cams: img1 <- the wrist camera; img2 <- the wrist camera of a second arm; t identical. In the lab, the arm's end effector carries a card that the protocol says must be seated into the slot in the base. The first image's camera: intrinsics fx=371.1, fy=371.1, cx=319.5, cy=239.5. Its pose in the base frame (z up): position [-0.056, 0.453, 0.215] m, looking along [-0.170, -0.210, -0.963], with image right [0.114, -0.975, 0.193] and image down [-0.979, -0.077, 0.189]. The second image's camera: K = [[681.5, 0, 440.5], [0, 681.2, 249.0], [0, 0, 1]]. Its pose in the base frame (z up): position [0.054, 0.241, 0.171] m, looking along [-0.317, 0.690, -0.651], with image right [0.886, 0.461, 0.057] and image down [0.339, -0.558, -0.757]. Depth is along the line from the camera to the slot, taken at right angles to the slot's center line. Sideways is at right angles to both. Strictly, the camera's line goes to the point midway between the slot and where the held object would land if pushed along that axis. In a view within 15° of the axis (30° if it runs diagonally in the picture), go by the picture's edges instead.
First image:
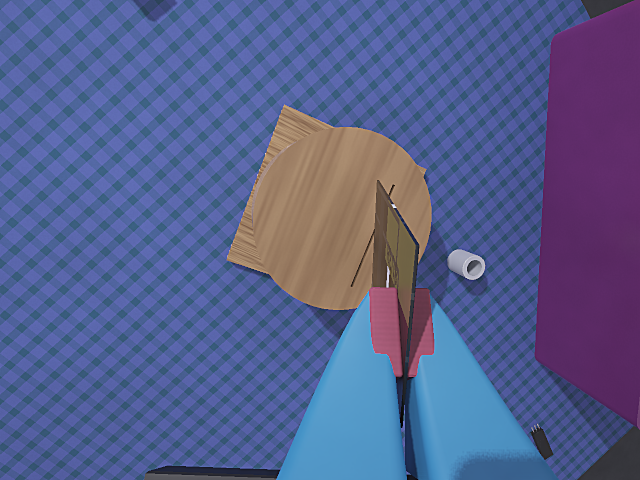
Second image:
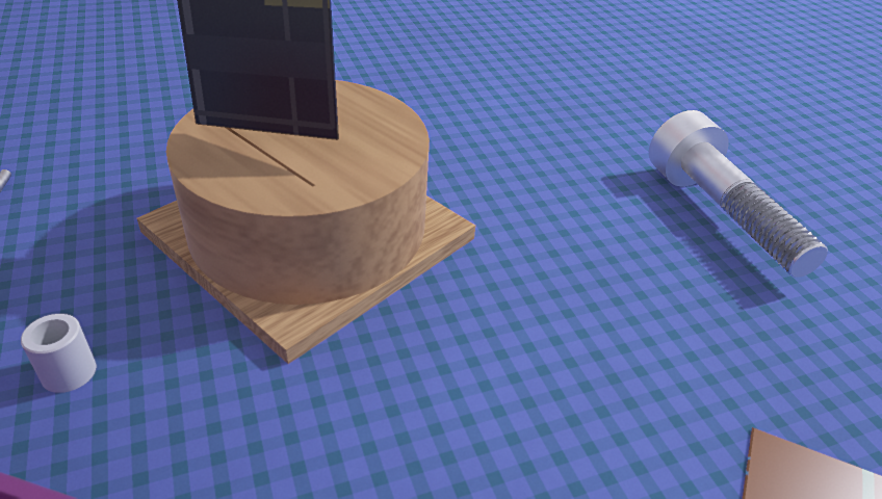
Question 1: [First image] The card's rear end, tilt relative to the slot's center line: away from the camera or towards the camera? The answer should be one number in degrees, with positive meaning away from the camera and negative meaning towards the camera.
-8
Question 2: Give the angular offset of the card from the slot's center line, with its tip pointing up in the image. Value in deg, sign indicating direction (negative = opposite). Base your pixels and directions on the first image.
14
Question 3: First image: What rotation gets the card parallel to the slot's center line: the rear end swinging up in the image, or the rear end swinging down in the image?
up
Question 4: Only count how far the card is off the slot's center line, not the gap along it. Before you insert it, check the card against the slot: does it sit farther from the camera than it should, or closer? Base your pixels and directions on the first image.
Closer
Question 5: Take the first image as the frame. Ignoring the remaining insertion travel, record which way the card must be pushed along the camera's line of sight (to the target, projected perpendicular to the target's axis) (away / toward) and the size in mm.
Away, 1.7 mm
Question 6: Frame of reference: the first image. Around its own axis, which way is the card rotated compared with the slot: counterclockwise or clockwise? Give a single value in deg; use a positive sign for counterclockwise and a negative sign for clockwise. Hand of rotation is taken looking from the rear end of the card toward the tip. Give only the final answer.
23
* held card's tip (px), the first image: (374, 236)
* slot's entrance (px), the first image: (372, 236)
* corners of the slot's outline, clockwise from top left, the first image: (391, 186), (394, 187), (353, 285), (351, 284)
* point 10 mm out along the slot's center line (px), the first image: (379, 240)
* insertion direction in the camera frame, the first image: [-0.19, -0.19, 0.96]
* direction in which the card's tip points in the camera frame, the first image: [0.04, -0.33, 0.94]
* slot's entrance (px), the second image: (262, 151)
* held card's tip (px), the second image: (264, 131)
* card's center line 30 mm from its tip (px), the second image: (254, 37)
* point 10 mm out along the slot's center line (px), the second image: (258, 124)
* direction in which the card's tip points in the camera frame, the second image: [-0.01, 0.90, 0.43]
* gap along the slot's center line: 7.1 mm
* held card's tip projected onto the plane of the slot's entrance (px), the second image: (267, 150)
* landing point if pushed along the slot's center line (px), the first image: (370, 234)
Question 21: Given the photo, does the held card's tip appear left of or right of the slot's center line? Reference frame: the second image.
right
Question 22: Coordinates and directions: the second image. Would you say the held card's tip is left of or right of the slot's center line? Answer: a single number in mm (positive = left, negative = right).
-1.7
